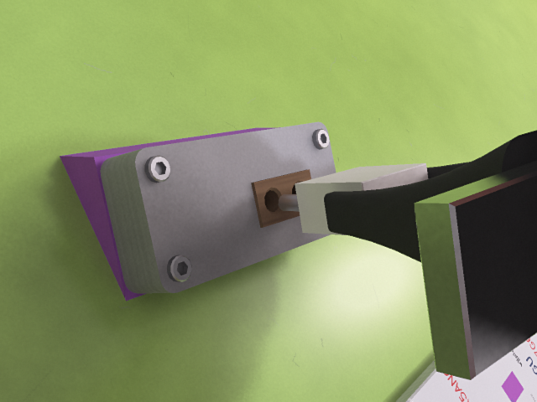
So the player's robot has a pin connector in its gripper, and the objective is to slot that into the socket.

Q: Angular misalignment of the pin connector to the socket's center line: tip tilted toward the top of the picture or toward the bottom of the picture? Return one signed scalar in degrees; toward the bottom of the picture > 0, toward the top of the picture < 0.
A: -5
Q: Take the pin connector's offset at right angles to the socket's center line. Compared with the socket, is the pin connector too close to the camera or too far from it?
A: Too far
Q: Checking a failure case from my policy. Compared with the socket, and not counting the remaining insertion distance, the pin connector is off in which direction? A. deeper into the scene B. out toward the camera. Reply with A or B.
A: A
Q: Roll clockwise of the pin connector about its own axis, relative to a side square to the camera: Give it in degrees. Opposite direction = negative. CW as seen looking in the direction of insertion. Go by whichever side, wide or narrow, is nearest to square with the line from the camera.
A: -12
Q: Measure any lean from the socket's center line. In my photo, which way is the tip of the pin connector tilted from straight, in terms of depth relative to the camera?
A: Away from the camera
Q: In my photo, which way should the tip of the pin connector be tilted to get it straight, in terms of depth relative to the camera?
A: Toward the camera
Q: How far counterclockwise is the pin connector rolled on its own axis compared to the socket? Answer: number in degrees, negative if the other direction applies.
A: +1
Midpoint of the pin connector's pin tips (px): [300, 198]
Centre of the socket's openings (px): [287, 196]
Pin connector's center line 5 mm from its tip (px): [312, 198]
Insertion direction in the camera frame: [-0.72, 0.11, 0.68]
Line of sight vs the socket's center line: 48°
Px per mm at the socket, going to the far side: 2.3
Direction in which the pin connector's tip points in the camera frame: [-0.64, 0.00, 0.77]
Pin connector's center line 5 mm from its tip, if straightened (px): [313, 196]
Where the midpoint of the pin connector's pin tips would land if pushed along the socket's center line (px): [292, 199]
